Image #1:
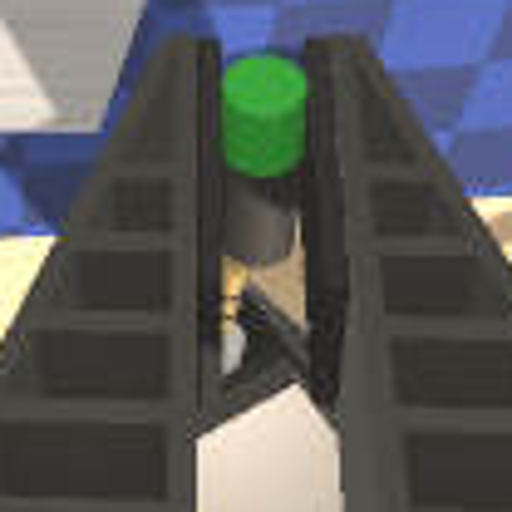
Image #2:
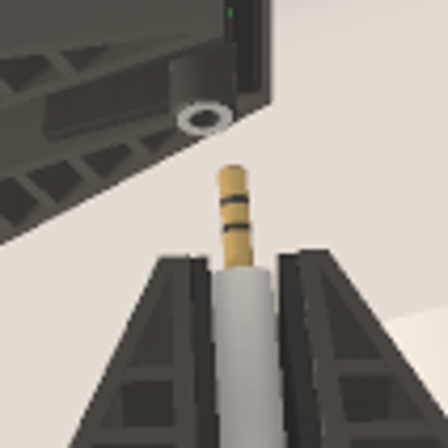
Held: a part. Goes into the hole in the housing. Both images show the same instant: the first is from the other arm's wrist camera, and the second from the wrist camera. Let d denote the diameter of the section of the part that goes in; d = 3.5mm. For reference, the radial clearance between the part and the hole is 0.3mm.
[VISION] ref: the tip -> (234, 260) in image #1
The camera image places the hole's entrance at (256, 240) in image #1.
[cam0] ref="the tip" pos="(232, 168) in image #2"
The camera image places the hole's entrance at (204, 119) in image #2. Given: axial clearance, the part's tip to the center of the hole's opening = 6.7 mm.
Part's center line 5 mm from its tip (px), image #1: (226, 289)
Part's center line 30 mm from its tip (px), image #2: (249, 407)
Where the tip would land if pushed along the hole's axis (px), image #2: (229, 122)
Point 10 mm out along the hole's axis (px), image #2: (208, 187)

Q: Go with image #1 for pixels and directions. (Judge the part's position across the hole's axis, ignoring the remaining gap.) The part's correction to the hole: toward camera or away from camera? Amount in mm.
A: Toward camera, 2.2 mm.

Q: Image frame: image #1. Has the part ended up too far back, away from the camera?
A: Yes
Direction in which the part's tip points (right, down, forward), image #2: [-0.02, -0.96, 0.29]
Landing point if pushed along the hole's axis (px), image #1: (236, 222)

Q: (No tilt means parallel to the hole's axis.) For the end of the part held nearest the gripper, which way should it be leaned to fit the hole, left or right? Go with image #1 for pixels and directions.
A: right

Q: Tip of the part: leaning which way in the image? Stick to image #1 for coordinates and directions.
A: Right

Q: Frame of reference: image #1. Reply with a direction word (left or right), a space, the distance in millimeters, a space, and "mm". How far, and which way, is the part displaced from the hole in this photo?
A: left 2.3 mm
